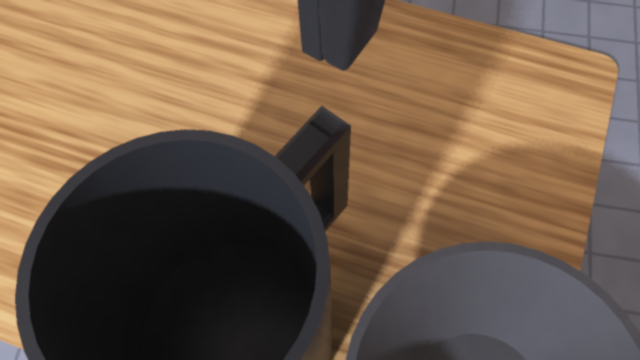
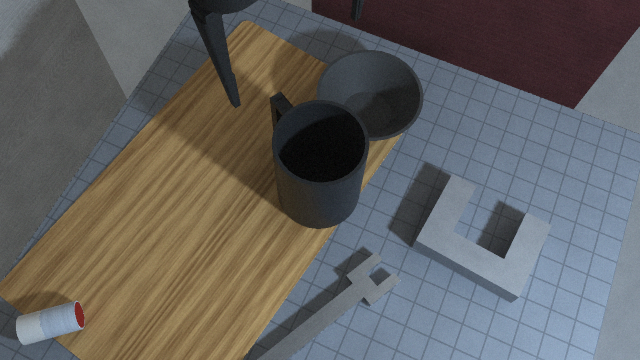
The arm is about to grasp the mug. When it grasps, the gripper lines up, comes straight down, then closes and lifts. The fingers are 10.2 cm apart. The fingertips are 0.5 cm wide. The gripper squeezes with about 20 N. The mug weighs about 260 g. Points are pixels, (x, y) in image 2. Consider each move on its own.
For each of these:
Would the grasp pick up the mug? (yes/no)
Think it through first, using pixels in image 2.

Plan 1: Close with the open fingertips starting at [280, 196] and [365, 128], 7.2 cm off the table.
Way in: clear.
The fingers overlap it by 3.2 cm from their tips.
Width at the pads: 8.1 cm
Once gripped, the pads press on it head-on.
Weight: about 260 g
Center of mass: [315, 166], 1.1 cm horizontally from the middle of where it's gripped
The pads can hold that.
Answer: yes

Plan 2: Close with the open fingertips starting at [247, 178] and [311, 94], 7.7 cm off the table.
Way in: clear.
The fingers overlap it by 2.6 cm from their tips.
Width at the pads: 3.4 cm
Once gripped, the pads press on it head-on.
Weight: about 260 g
Center of mass: [315, 166], 3.5 cm horizontally from the middle of where it's gripped
The pads can hold that.
Answer: yes

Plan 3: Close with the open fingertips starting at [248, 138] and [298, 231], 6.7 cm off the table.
Way in: clear.
Between the pads: nothing. They close 0.4 cm to the side of it.
Answer: no
